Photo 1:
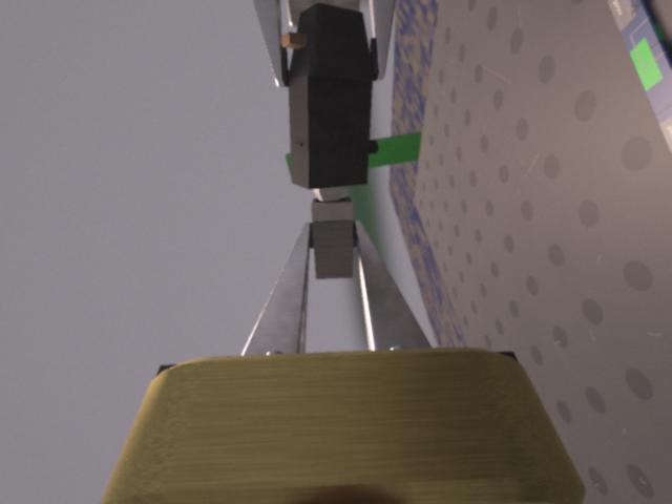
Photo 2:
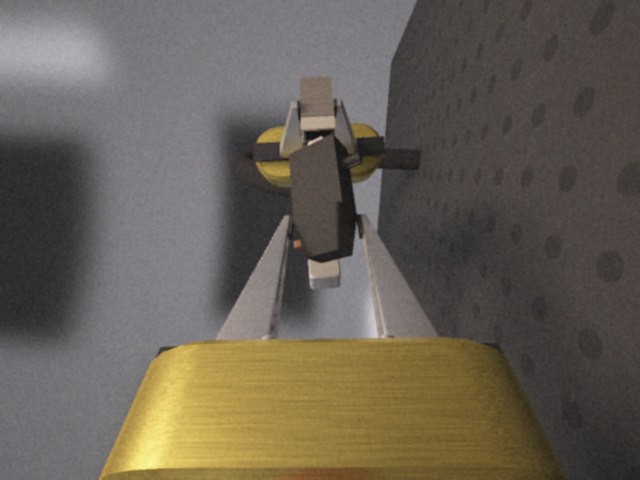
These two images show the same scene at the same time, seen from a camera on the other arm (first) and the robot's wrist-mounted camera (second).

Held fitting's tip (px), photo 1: (329, 199)
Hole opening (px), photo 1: (331, 200)
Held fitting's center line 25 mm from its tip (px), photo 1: (329, 141)
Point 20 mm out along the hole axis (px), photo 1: (330, 155)
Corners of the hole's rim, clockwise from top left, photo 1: (316, 198), (347, 197), (347, 201), (315, 202)
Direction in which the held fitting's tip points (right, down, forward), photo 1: [-0.02, 0.93, 0.38]
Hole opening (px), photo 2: (318, 135)
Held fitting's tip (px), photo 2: (316, 141)
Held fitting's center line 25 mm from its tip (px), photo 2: (321, 178)
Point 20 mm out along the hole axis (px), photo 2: (320, 165)
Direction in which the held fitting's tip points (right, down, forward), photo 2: [-0.09, -0.94, 0.34]
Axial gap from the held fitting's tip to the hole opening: 1.1 mm
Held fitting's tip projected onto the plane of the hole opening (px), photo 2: (316, 139)
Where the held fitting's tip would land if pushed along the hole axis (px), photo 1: (329, 201)
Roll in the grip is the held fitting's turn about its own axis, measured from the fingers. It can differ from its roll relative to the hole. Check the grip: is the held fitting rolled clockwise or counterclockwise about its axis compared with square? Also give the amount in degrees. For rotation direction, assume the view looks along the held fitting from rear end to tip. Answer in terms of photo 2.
30° counterclockwise
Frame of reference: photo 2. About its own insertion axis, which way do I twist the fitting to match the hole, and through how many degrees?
Clockwise, through 30 degrees.
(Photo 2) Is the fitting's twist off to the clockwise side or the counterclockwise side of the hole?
counterclockwise
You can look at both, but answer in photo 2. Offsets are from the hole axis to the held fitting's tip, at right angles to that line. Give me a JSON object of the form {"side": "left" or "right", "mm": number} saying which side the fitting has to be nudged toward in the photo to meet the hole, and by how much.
{"side": "right", "mm": 1.1}
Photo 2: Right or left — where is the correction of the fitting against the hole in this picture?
Right
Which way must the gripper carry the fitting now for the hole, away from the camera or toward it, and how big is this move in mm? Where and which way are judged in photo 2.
Toward the camera, 3.7 mm.
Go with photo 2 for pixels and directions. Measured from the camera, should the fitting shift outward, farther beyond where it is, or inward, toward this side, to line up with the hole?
Inward
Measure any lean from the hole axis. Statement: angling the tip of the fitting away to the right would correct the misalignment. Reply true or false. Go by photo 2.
true
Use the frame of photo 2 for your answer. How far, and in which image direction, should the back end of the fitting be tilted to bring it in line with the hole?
3° to the left
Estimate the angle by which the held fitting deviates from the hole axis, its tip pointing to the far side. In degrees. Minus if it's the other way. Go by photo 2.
0
